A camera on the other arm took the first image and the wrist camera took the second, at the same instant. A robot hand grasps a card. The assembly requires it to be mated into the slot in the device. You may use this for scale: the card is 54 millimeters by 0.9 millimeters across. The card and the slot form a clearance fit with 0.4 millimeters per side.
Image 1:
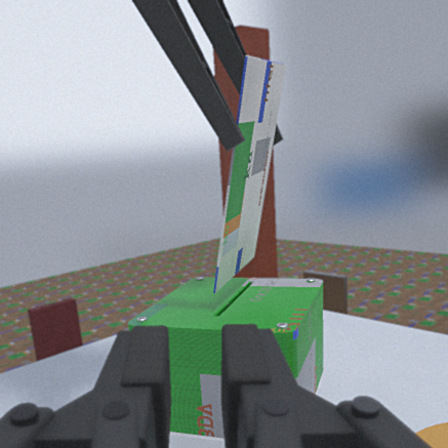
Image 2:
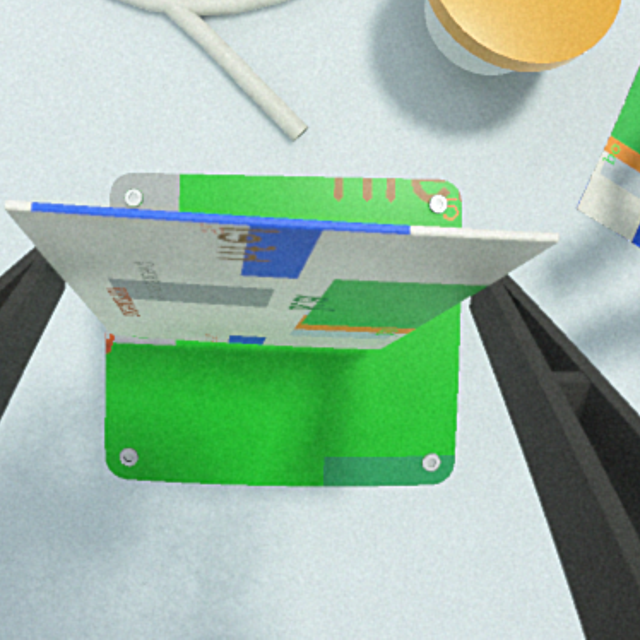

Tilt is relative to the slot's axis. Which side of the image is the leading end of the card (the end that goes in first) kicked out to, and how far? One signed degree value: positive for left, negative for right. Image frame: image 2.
4°

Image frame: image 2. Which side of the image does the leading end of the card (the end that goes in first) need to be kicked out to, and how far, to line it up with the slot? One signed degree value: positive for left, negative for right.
-4°

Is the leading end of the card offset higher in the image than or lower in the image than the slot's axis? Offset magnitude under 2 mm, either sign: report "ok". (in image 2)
ok

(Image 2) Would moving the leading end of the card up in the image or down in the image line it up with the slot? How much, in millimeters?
0 mm

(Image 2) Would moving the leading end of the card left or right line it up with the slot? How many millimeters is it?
right, 3 mm

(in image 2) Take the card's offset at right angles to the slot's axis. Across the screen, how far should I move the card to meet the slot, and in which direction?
3 mm to the right

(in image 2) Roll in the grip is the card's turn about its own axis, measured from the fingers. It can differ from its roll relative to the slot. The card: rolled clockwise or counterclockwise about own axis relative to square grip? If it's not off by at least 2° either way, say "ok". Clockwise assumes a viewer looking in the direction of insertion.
ok

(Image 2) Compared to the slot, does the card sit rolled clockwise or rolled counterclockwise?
clockwise

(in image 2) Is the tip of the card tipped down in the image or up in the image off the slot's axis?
down
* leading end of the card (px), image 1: (235, 273)
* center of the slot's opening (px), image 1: (236, 296)
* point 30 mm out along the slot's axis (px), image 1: (232, 229)
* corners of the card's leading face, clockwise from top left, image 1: (214, 292), (251, 257), (253, 258), (216, 292)
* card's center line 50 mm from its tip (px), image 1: (253, 158)
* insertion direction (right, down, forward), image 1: [0.07, 0.95, 0.29]
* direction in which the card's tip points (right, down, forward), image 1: [-0.12, 0.90, 0.42]
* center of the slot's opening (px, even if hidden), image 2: (262, 335)
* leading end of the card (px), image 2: (246, 341)
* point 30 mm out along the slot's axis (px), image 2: (260, 350)
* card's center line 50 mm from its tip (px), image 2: (263, 295)
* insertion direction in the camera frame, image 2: [0.01, 0.11, 0.99]
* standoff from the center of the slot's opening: 10 mm
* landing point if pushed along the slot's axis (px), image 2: (248, 337)
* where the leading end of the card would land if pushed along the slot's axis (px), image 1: (237, 294)

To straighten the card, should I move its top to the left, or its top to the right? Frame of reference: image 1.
Top to the left

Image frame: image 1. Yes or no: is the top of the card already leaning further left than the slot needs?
no
